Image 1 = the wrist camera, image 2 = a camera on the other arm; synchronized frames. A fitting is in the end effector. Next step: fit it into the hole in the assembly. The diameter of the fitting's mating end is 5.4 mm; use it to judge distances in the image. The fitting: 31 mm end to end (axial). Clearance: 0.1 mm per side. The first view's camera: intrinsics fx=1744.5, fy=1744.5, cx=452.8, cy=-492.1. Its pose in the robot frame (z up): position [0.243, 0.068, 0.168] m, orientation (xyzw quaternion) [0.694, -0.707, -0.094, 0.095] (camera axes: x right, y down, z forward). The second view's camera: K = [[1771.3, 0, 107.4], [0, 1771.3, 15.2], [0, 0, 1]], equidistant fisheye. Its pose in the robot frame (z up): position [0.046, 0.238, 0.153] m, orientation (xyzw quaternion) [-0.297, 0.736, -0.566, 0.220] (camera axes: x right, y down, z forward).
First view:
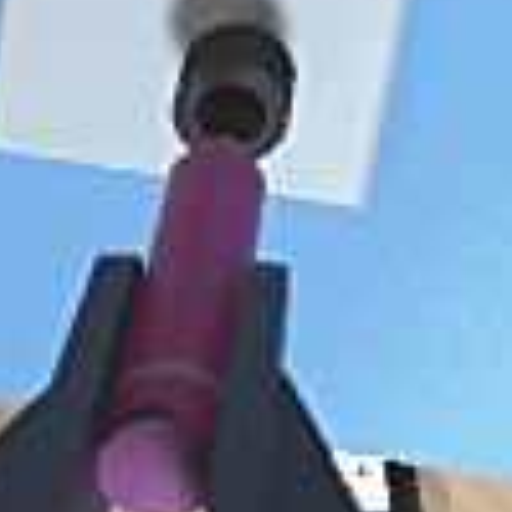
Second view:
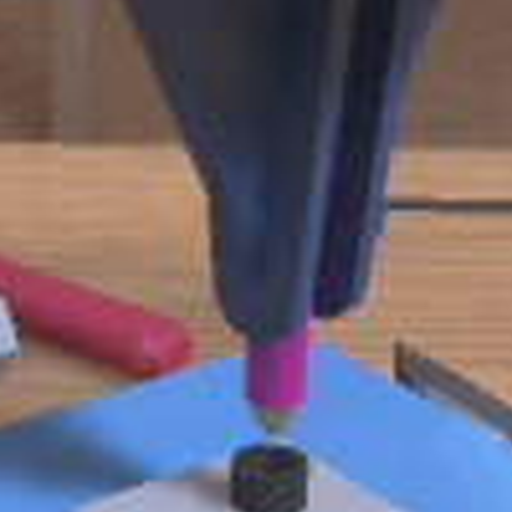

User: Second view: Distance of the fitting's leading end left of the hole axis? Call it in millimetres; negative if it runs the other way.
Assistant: 0.0
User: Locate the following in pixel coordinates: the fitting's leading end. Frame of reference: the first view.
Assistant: [223, 149]
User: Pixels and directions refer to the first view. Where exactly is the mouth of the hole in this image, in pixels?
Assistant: [230, 114]
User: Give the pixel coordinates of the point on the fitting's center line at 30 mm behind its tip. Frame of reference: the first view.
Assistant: [163, 455]
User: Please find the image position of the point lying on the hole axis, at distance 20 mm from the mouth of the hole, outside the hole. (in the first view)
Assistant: [196, 289]
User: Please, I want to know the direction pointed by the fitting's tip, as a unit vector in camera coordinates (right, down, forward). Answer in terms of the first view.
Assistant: [0.00, -0.27, 0.96]
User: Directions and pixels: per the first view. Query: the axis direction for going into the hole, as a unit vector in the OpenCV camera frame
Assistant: [0.00, -0.26, 0.96]
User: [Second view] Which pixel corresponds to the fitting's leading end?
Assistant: [272, 430]
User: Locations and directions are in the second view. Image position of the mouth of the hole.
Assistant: [270, 461]
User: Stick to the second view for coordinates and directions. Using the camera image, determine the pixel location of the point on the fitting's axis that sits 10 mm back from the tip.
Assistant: [276, 355]
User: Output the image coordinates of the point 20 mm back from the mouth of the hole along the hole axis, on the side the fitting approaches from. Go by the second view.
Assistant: [278, 312]
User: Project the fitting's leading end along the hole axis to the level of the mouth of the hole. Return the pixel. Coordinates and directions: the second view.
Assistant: [270, 461]
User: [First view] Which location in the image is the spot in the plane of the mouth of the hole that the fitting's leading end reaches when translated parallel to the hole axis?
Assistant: [230, 115]
